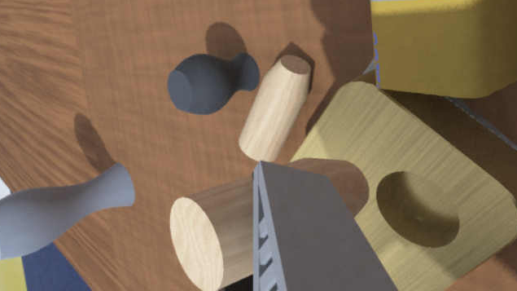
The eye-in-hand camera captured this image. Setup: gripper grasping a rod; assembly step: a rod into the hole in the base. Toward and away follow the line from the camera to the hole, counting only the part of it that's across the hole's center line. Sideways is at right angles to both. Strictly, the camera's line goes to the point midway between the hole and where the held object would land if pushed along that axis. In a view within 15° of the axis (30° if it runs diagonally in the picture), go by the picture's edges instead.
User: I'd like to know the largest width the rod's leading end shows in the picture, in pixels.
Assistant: 53
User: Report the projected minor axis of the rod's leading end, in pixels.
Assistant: 36
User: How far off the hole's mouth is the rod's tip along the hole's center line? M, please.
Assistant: 0.0327 m
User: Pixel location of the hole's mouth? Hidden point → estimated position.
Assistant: [415, 209]
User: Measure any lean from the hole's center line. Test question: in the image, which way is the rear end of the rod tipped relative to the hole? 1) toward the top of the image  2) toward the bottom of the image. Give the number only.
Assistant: 1
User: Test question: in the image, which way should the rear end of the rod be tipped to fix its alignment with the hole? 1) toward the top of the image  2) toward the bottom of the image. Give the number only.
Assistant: 2
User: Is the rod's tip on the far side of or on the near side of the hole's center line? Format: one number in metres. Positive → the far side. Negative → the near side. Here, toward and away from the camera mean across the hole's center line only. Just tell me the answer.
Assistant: -0.0174
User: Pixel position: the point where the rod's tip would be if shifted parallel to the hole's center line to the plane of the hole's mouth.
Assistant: [409, 137]
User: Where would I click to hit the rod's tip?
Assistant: [347, 184]
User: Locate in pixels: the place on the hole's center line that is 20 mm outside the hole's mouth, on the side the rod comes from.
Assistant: [381, 241]
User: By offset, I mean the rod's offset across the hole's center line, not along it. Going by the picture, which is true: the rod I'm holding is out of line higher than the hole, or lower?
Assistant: higher
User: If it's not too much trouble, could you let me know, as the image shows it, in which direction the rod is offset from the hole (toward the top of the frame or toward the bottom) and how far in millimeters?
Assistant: Toward the top of the frame, 15.0 mm
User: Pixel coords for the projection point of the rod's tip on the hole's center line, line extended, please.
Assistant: [356, 265]
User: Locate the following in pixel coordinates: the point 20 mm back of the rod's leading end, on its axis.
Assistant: [289, 207]
